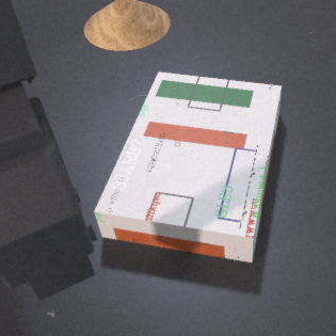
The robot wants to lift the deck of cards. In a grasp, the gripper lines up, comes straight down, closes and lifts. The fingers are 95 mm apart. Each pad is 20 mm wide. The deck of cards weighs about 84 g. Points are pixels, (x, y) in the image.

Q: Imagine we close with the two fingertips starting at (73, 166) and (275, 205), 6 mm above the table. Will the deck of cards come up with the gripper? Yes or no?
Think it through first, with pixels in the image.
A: Way in: clear.
The fingers overlap it by 12 mm from their tips.
Width at the pads: 64 mm
Once gripped, the pads press on it head-on.
Weight: about 84 g
Center of mass: (199, 155), 18 mm horizontally from the middle of where it's gripped
The pads can hold that.
Answer: Yes
